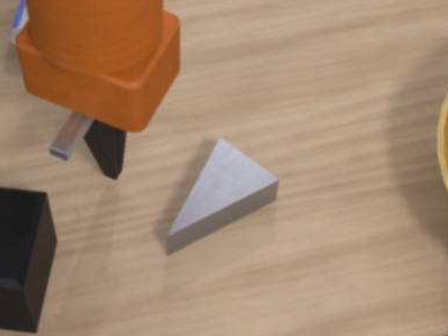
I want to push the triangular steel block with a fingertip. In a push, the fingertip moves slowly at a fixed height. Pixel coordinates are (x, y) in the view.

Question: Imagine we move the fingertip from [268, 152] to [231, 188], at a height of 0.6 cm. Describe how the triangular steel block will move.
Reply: It slides along with almost no turn.
